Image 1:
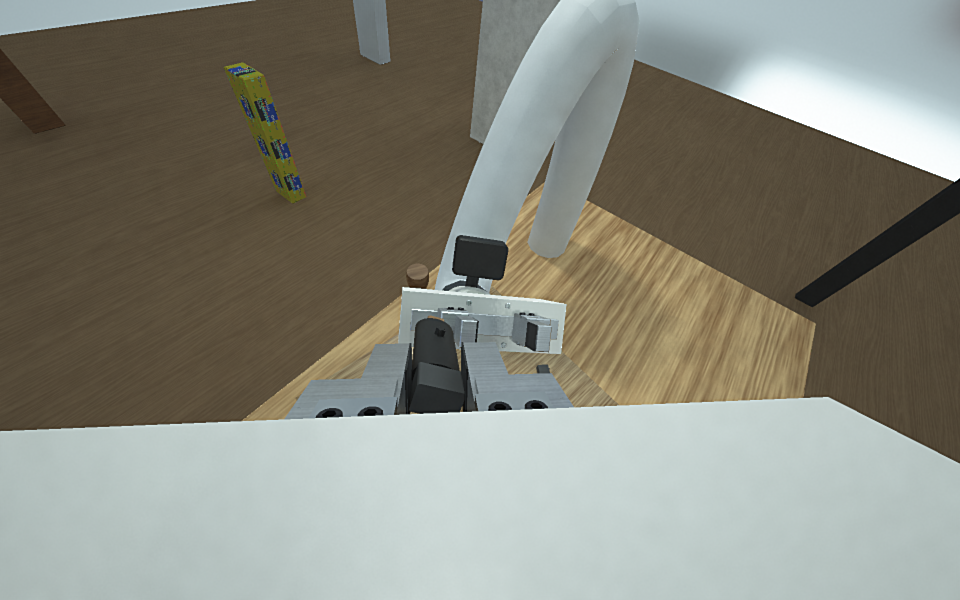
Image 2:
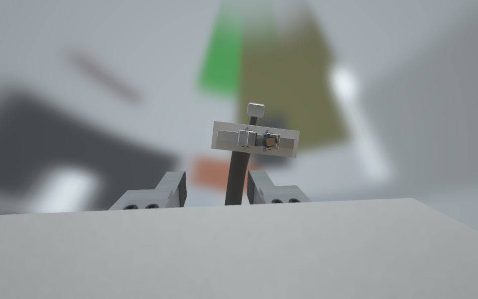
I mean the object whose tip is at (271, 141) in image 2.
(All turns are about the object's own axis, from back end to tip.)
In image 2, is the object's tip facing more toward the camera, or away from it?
Toward

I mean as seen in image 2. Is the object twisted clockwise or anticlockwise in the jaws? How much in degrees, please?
Anticlockwise, 17°
